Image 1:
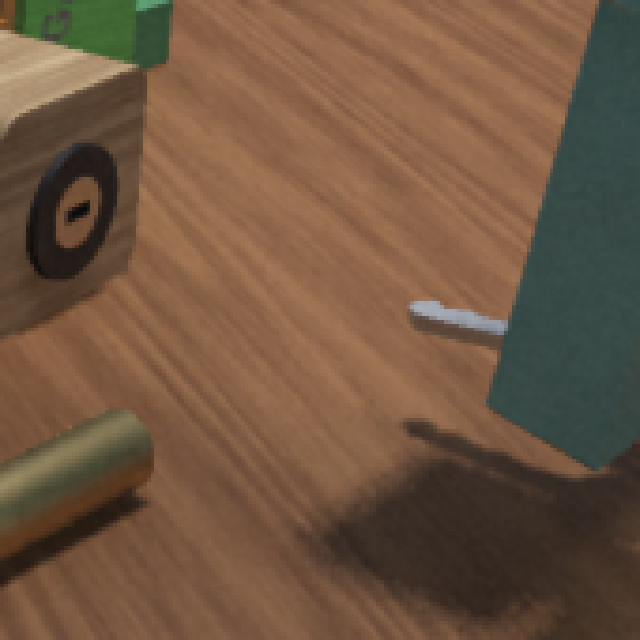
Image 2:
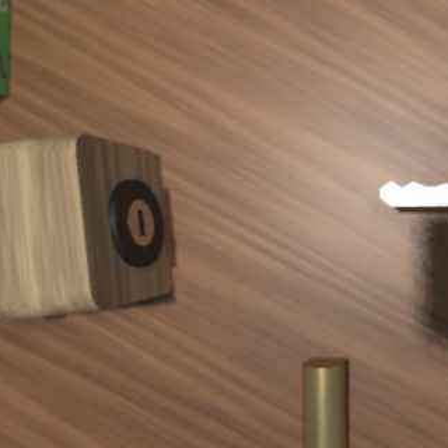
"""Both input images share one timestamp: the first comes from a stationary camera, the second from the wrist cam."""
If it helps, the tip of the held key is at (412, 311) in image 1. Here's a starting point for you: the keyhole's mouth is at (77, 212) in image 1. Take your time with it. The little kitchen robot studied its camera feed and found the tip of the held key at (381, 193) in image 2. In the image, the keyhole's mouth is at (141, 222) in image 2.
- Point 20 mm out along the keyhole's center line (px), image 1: (171, 241)
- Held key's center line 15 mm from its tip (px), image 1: (488, 330)
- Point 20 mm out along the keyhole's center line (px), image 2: (212, 215)
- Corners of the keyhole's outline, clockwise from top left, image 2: (137, 209), (142, 210), (145, 235), (140, 235)
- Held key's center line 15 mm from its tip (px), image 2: (434, 193)
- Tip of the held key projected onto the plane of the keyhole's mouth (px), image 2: (141, 220)
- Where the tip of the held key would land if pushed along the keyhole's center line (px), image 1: (80, 210)
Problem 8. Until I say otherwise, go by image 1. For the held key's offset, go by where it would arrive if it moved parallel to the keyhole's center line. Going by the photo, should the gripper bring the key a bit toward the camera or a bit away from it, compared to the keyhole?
A bit toward the camera, 1 mm.
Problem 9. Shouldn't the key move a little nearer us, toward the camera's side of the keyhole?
Yes
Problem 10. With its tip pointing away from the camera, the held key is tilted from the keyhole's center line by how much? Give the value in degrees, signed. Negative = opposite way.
8
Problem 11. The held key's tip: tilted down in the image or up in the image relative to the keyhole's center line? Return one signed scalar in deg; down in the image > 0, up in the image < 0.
2
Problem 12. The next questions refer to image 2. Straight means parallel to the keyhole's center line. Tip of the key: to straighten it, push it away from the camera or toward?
Toward
